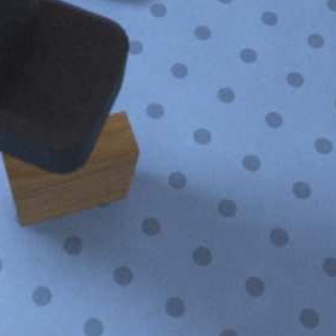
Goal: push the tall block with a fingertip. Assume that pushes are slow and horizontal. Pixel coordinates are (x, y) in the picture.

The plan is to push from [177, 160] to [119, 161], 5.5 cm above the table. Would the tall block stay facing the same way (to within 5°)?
Yes
